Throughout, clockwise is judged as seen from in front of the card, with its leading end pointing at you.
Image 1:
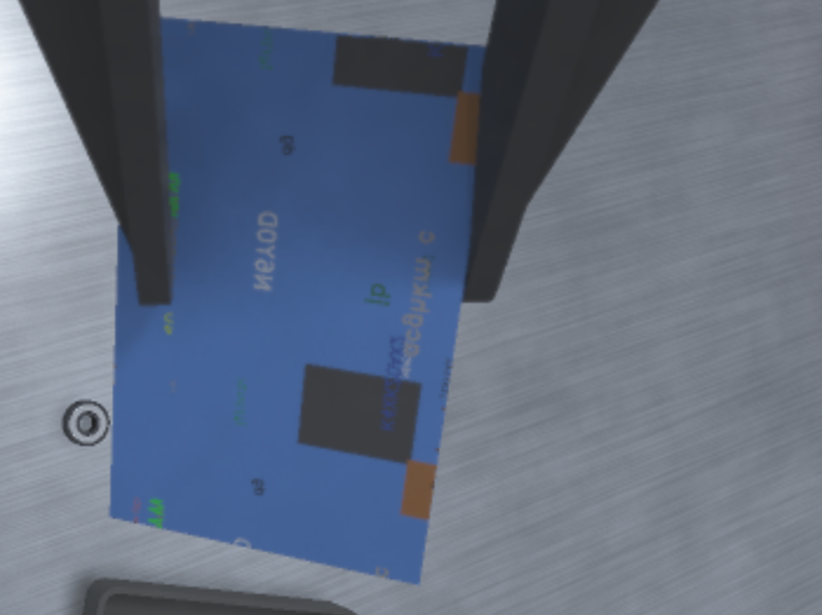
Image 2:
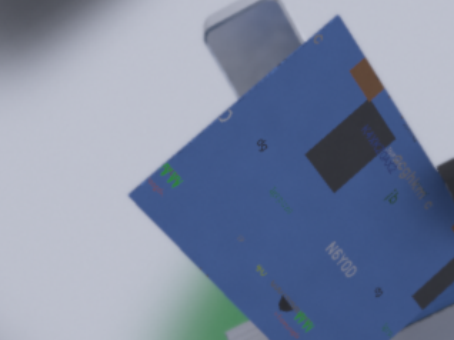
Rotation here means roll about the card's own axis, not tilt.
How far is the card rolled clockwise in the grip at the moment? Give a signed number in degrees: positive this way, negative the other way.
-17

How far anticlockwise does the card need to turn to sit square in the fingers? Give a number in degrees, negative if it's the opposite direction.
-17
